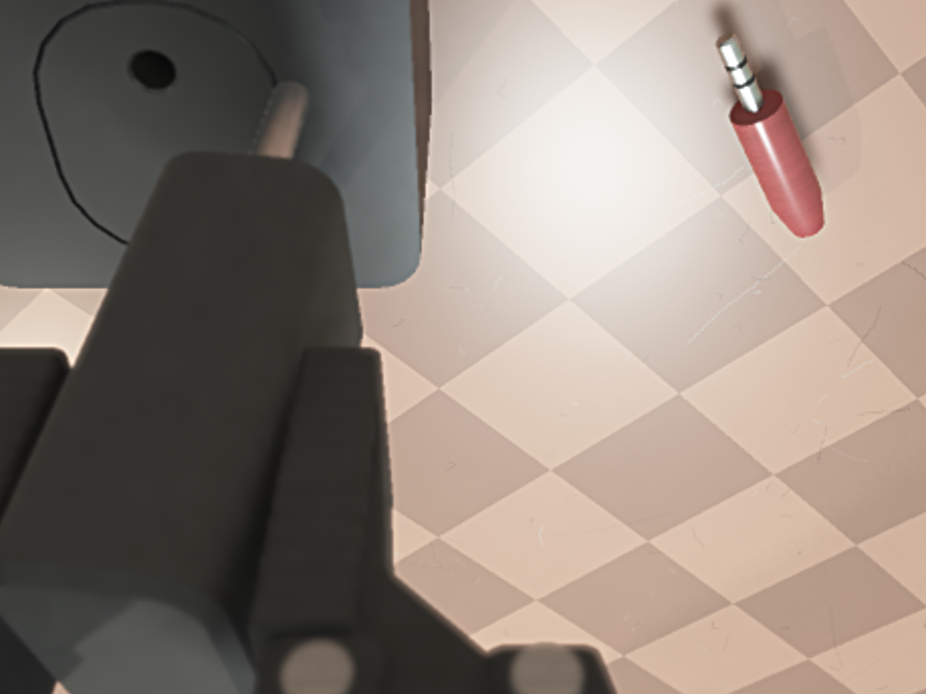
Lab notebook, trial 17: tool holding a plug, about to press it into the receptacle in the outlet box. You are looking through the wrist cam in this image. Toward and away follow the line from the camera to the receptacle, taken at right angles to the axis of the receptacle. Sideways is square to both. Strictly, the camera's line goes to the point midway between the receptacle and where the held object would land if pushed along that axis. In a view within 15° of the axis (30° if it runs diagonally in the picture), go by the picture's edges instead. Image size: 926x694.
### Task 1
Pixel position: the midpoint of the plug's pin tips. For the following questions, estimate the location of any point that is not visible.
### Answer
(304, 155)
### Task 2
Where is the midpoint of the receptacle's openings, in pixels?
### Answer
(167, 140)
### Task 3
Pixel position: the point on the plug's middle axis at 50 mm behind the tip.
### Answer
(181, 527)
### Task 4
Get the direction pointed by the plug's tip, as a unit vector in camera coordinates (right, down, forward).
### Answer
[0.11, -0.75, 0.65]
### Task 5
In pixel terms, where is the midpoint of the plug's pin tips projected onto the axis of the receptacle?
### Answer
(160, 157)
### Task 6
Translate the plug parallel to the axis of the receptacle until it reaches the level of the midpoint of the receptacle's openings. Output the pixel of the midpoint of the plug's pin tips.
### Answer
(309, 137)
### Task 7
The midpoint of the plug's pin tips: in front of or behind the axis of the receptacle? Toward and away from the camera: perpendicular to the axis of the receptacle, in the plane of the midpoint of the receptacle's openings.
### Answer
In front
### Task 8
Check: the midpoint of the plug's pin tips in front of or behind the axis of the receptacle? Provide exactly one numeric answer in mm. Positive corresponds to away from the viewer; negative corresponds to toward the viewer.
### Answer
-7.5
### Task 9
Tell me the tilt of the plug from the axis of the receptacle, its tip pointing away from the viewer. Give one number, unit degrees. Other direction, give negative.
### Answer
-12
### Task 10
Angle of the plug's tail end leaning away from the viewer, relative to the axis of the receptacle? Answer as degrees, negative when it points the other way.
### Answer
12
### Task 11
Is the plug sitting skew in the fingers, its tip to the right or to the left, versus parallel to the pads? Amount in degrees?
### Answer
Right, 7°
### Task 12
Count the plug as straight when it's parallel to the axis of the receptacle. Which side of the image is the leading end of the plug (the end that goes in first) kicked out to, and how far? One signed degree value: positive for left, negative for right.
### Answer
-2°
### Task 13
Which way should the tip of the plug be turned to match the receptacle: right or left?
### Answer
Left
